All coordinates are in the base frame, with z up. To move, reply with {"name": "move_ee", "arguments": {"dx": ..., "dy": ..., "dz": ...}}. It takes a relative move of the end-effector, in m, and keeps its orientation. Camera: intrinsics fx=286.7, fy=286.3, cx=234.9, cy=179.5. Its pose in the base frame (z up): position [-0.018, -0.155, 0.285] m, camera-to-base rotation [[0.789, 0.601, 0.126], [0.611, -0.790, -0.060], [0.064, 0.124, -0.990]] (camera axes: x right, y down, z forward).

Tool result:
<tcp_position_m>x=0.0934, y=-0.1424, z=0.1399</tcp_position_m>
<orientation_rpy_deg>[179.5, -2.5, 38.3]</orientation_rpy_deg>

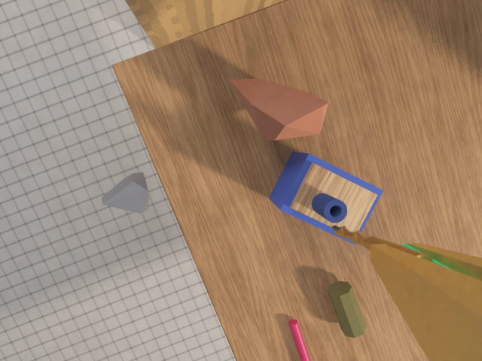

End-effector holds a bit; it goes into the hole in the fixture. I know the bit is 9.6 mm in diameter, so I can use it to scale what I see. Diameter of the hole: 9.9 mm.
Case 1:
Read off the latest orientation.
[179.5, -2.5, 38.3]
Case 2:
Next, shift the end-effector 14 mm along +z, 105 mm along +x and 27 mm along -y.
{"name": "move_ee", "arguments": {"dx": 0.1050, "dy": -0.0270, "dz": 0.0140}}
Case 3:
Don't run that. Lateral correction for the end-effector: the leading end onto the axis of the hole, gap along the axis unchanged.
{"name": "move_ee", "arguments": {"dx": -0.0075, "dy": 0.0112, "dz": 0.0000}}
